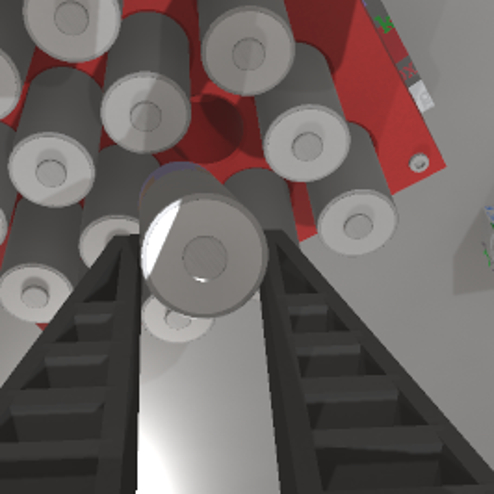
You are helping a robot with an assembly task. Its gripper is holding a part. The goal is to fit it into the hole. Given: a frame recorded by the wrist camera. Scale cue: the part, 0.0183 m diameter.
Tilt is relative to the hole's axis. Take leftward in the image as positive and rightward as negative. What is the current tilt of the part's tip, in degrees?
3.6°

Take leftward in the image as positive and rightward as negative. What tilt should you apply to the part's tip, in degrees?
-3.6°

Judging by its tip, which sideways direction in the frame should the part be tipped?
Right

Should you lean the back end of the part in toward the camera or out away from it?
away

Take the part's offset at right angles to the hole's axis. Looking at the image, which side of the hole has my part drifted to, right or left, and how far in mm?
Left, 6 mm

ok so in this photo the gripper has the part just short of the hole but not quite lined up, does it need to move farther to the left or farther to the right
farther to the right
